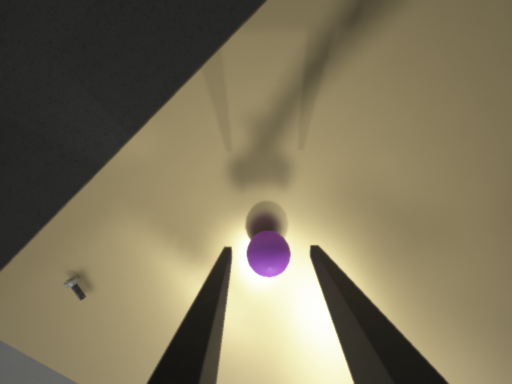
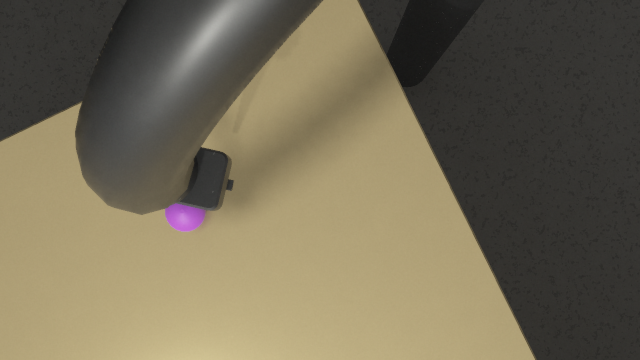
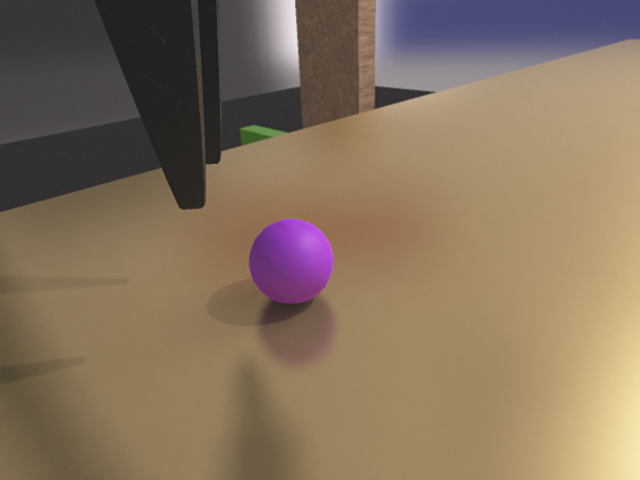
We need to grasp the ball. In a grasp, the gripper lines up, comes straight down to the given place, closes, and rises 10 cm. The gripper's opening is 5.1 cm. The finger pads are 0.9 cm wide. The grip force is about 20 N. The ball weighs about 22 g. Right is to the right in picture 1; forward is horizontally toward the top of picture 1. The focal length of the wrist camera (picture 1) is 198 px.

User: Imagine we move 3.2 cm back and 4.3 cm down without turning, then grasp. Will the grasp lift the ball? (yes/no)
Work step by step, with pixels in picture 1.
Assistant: Open fingertips: (238, 252) and (294, 251)
Their height above the table: 2.2 cm
Way in: clear.
The fingers overlap it by 1.9 cm from their tips.
Width at the pads: 4.0 cm
Once gripped, the pads press on it about 10° from head-on.
Weight: about 22 g
Center of mass: (268, 253), 0.3 cm horizontally from the middle of where it's gripped
The pads can hold that.
Answer: yes
